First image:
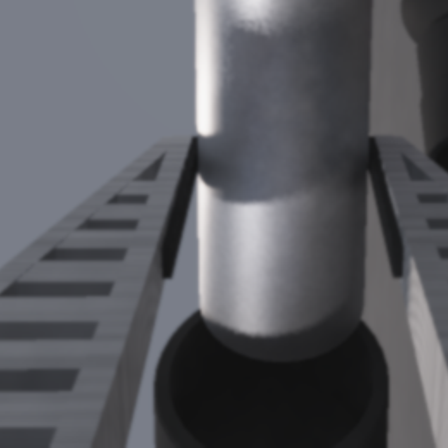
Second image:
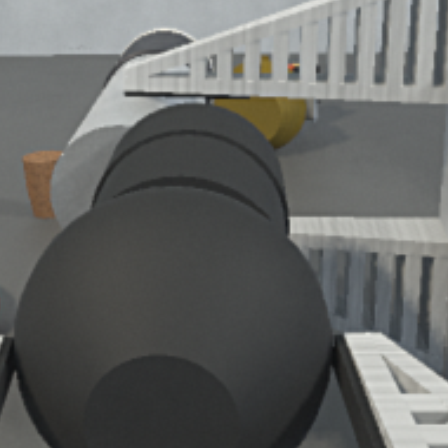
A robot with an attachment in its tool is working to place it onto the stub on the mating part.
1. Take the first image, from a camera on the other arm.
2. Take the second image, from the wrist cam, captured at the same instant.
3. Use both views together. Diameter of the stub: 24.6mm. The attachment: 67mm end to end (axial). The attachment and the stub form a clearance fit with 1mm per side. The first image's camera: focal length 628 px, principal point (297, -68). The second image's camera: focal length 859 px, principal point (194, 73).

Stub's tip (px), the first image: (282, 295)
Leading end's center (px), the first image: (272, 365)
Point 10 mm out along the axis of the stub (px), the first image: (282, 353)
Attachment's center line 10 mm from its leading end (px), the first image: (272, 432)
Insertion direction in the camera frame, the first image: [0.01, -0.99, -0.15]
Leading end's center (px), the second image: (194, 188)
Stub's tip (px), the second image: (120, 194)
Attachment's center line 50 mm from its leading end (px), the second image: (173, 336)
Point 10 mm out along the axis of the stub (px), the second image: (112, 215)
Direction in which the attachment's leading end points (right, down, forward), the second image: [0.05, -0.21, 0.98]
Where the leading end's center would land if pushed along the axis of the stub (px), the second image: (194, 188)
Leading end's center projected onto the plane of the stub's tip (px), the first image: (272, 364)
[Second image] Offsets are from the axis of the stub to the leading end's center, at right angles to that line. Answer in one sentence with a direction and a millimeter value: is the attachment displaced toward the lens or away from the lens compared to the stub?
It is displaced 4.4 mm toward the lens.
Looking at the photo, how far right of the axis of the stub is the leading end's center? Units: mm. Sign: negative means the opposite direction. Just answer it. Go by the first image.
-1.4
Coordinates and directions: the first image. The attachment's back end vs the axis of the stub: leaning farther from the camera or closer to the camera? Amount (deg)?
0°
